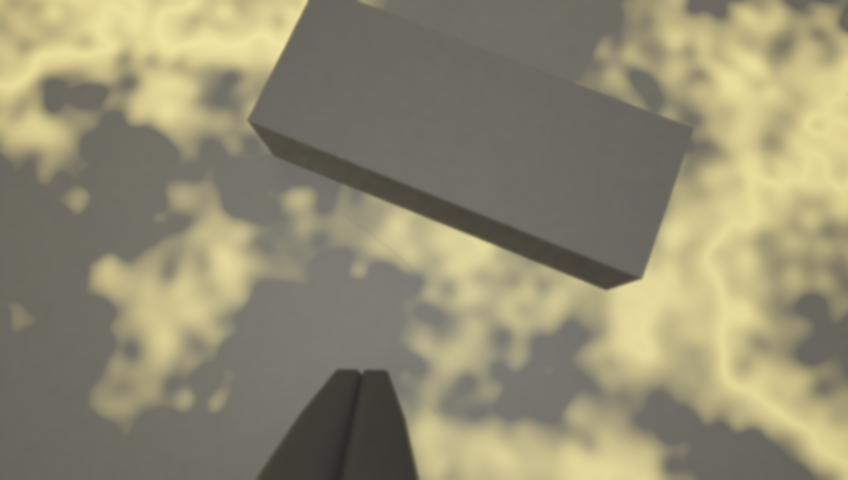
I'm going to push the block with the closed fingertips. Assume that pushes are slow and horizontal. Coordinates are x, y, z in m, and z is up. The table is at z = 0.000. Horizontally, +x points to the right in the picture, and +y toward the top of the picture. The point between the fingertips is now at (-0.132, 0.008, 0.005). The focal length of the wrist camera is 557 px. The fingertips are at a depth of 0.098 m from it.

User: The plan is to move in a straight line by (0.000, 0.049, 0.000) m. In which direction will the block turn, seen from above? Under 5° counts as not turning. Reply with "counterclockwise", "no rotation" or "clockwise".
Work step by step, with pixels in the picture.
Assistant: The push goes from (362, 399) to (368, 135).
In the picture, it goes mostly up.
The center of mass is at (466, 143). Projected to the push's height, it's at (464, 150).
The push's line passes left of the center of mass.
Pushing up, left of the center of mass, turns it clockwise.
Answer: clockwise

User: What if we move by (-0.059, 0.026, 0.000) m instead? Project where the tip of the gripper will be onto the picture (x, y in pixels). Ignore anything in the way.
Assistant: (45, 253)
